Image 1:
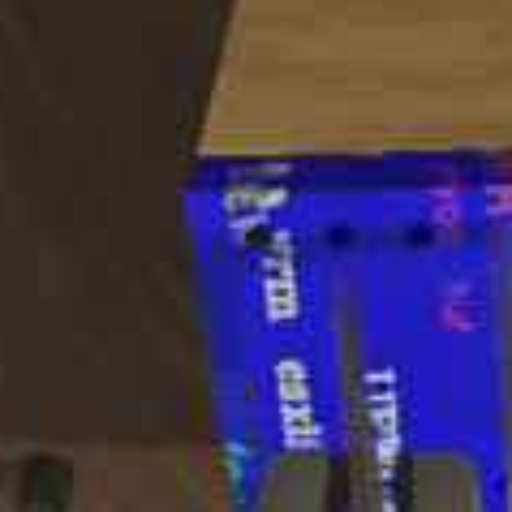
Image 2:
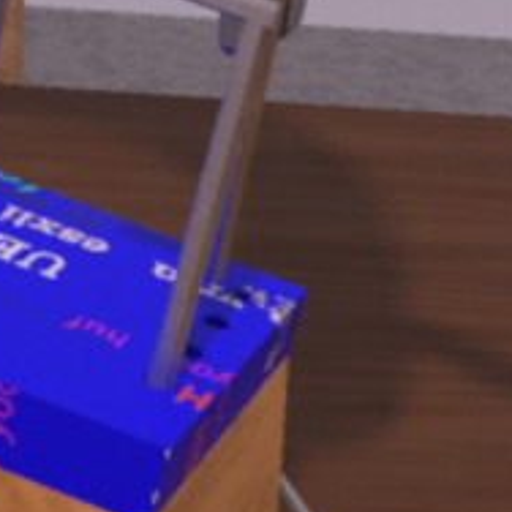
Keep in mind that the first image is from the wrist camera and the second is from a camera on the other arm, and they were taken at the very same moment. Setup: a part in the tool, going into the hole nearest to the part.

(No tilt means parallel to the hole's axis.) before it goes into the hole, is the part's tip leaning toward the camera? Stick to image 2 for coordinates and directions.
no

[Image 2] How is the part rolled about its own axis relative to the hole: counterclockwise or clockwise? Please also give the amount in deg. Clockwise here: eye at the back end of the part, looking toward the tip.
Can't tell exactly from this view: somewhere between 26 degrees clockwise and 12 degrees counterclockwise. A closer look or another angle would help.

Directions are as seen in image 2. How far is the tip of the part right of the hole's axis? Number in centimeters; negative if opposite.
-0.3

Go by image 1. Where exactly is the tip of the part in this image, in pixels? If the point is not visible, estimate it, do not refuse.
(342, 278)

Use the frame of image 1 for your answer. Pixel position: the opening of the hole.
(339, 237)

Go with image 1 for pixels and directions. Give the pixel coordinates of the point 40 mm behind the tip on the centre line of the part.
(364, 469)

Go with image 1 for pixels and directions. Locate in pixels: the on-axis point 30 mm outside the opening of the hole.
(321, 360)

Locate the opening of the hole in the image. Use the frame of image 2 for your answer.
(217, 321)

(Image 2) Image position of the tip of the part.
(210, 276)

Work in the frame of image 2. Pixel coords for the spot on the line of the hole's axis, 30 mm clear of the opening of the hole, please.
(269, 138)

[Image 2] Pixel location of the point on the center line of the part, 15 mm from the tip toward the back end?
(230, 188)

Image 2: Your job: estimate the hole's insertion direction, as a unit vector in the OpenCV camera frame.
[-0.30, 0.88, 0.38]

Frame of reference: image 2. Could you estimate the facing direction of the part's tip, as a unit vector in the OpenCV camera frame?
[-0.25, 0.83, 0.49]

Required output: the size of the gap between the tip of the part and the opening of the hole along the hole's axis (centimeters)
0.7 cm

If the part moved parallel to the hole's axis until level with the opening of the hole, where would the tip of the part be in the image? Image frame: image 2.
(198, 317)

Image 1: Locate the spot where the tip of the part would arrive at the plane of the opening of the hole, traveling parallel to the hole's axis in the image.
(346, 253)
